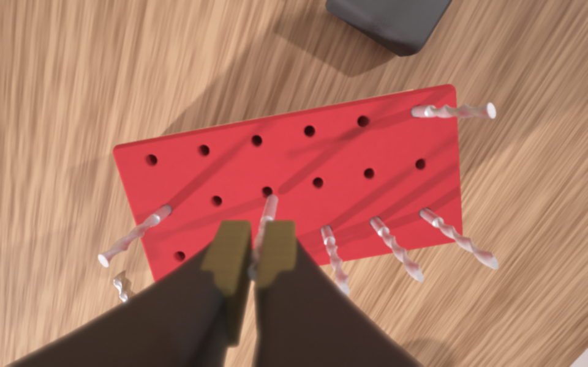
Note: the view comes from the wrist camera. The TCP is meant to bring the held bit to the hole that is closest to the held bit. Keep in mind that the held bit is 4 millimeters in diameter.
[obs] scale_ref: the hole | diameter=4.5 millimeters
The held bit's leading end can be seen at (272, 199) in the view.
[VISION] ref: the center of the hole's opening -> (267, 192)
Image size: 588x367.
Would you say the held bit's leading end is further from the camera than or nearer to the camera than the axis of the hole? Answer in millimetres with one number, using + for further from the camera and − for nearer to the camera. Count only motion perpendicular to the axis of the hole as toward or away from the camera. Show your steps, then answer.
Leading end at (272, 199), hole at (267, 192)
Gap along the axis ≈ 1.8 mm
Pushed straight in, it lands at (273, 197)
Its miss has a component of 4.7 px further from the camera
Scale that way ≈ 2.43 px/mm
Offset = 4.7 / 2.43 = 1.9 mm
So: 1.9

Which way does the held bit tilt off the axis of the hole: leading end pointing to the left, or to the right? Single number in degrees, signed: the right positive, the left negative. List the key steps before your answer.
Leading end at (272, 199)
50 mm back along its center line: (256, 263)
If it were straight, that would be at (262, 261)
The difference has a component of 5.8 px to the left
At about 4.41 px/mm, that's 5.8 / 4.41 = 1.3 mm
Its rear end leans asin(1.3 / 50) = 1° that way, so its leading end points to the right
So: 1

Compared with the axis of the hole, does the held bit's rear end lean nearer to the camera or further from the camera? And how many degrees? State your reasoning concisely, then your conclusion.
Leading end at (272, 199)
50 mm back along its center line: (256, 263)
If it were straight, that would be at (262, 261)
The difference has a component of 2.5 px further from the camera
At about 4.01 px/mm, that's 2.5 / 4.01 = 0.6 mm
Its rear end leans asin(0.6 / 50) = 1° that way, so its leading end points nearer to the camera
So: Further, 1 degree

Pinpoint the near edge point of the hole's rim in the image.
(268, 186)

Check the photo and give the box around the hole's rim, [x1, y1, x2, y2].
[261, 186, 272, 197]

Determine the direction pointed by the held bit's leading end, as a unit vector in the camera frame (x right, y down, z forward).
[0.00, -0.24, 0.97]
